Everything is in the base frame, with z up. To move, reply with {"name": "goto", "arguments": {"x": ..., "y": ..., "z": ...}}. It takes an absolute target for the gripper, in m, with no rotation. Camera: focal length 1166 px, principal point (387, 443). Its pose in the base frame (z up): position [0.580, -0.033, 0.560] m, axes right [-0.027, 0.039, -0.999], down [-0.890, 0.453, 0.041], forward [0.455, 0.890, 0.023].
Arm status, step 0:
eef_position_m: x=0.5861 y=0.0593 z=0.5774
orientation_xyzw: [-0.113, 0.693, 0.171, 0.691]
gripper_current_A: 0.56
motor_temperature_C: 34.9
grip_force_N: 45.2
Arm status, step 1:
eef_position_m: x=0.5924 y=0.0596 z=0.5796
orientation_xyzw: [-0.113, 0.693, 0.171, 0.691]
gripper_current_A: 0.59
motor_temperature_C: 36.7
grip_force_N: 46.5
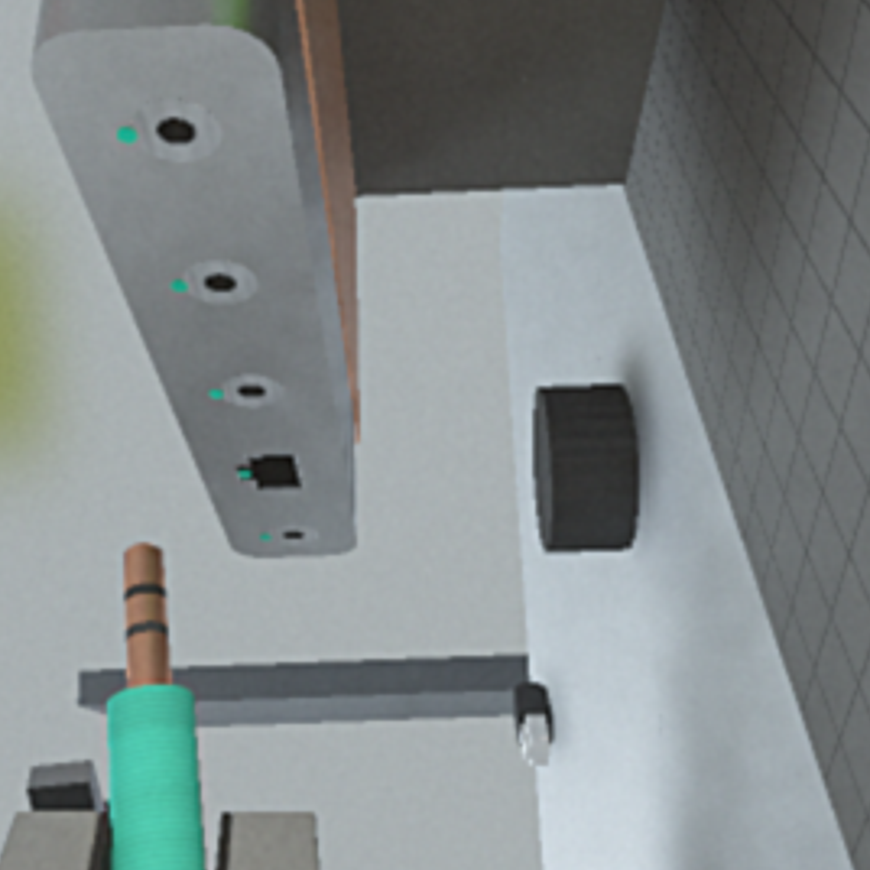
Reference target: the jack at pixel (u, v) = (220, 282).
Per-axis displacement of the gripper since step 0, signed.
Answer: x=0.0063 y=0.0003 z=0.0022
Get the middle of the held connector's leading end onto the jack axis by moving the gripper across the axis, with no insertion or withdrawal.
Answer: {"name": "goto", "arguments": {"x": 0.5924, "y": 0.0767, "z": 0.5773}}
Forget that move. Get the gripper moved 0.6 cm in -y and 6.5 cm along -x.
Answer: {"name": "goto", "arguments": {"x": 0.5274, "y": 0.0536, "z": 0.5796}}
